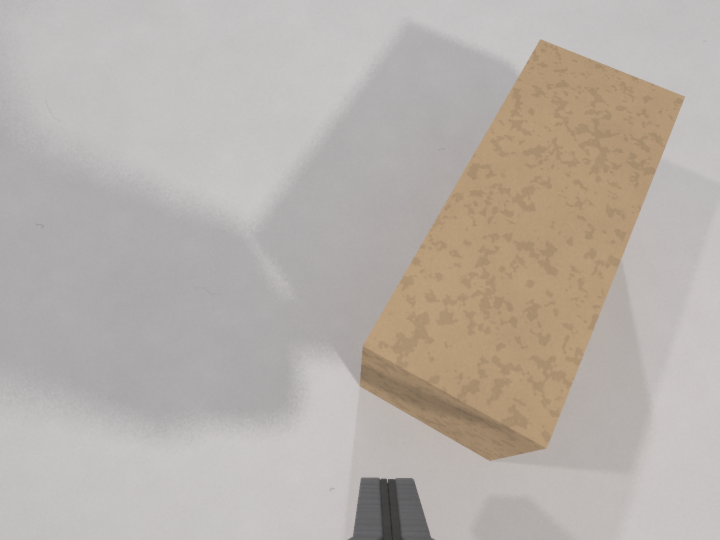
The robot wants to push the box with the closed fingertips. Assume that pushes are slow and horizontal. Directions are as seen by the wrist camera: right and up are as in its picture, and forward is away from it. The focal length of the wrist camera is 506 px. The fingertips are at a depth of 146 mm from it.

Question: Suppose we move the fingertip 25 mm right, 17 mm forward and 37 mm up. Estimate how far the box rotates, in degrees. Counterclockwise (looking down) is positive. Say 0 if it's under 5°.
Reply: 0

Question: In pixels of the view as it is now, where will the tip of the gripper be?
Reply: (461, 362)

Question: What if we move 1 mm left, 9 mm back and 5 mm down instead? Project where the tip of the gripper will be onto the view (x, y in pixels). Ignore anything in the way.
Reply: (384, 538)

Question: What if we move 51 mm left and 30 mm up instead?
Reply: (210, 397)

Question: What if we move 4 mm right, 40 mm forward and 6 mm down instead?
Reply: (391, 467)

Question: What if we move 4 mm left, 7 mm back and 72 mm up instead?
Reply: (372, 252)

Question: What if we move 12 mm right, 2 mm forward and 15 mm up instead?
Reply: (428, 448)

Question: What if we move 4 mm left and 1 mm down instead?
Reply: (372, 505)

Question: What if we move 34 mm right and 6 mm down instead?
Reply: (503, 522)
